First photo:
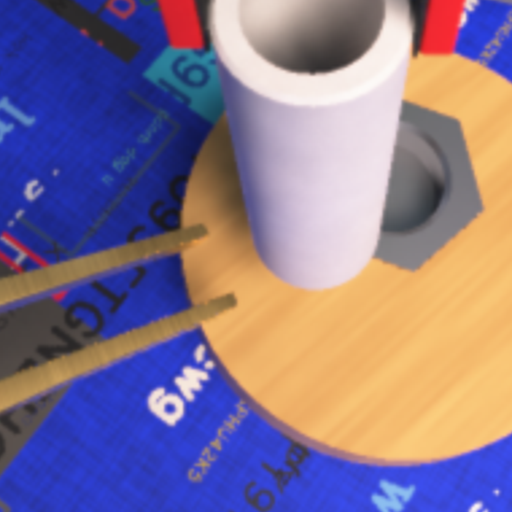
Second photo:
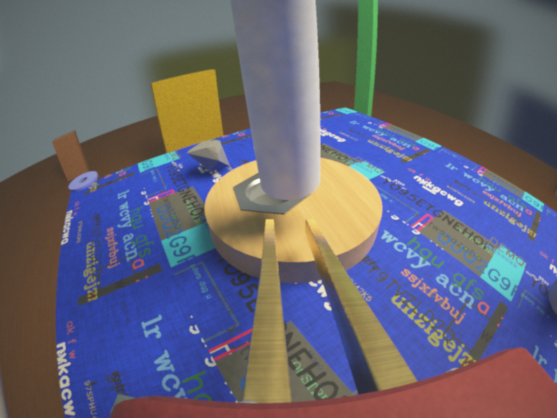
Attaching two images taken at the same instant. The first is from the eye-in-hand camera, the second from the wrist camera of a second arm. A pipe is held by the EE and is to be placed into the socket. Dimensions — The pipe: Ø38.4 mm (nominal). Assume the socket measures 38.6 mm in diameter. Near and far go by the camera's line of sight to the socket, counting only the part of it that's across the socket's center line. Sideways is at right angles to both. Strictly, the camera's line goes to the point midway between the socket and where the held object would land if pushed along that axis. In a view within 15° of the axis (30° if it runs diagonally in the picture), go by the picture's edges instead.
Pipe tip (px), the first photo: (315, 226)
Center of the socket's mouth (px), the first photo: (391, 176)
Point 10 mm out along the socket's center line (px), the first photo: (396, 166)
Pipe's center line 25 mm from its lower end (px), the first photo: (314, 199)
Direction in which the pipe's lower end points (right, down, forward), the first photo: [0.00, 0.43, 0.90]
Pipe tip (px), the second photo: (290, 179)
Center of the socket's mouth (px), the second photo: (270, 189)
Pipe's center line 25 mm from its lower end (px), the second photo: (287, 146)
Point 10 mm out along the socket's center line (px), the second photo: (270, 179)
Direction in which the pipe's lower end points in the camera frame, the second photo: [0.09, 0.72, 0.69]
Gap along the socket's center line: 0.0327 m
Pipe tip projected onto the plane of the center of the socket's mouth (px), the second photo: (290, 219)
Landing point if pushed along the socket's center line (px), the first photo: (303, 255)
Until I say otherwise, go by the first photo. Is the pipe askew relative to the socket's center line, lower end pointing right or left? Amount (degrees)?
7 degrees right
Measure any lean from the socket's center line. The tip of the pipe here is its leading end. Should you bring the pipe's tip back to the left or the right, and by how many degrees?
The left, 7°
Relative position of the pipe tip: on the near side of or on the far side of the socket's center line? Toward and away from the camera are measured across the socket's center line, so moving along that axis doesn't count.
Near side
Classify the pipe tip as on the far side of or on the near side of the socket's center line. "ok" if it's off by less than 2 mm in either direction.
Near side
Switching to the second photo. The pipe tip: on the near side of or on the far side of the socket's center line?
Near side
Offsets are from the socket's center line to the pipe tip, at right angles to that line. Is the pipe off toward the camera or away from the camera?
toward the camera
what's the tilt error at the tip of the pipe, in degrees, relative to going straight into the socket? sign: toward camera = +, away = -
-6°
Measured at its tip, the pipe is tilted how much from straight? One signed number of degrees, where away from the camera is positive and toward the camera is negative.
+6°
